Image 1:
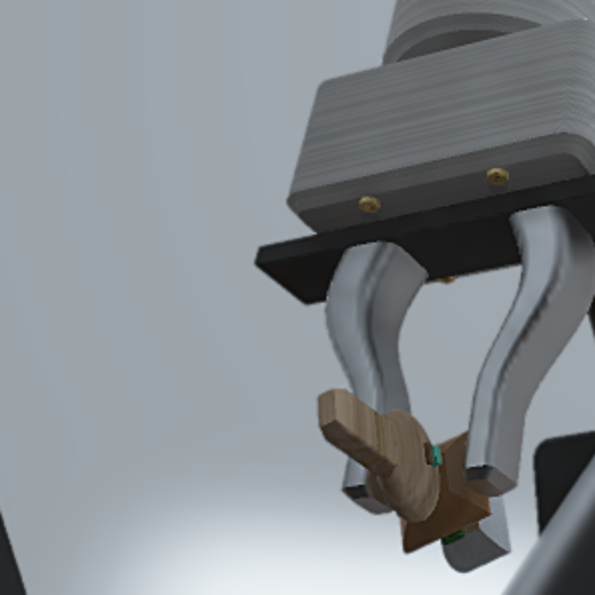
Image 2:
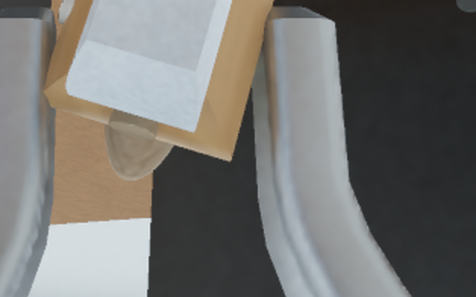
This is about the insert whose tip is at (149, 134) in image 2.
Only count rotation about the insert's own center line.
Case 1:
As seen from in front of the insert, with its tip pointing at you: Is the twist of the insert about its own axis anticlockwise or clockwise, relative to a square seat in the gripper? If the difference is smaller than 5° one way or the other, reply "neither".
anticlockwise
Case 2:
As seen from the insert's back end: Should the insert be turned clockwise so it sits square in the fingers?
no
